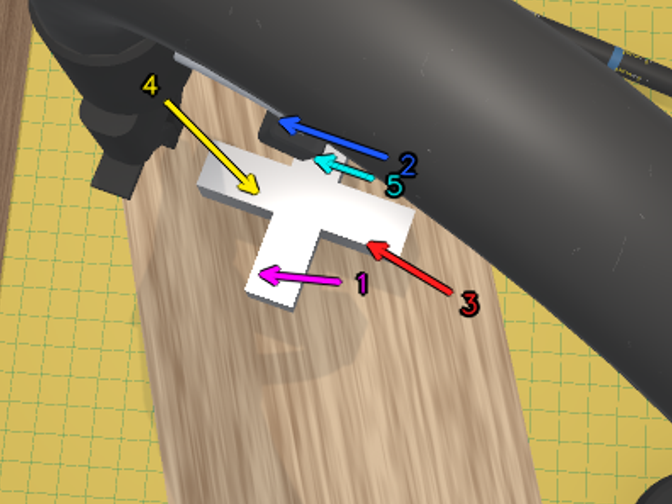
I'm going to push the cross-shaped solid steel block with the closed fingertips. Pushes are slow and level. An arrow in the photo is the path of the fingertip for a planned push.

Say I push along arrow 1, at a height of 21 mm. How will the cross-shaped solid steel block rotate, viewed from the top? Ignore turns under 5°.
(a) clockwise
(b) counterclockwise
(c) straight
a
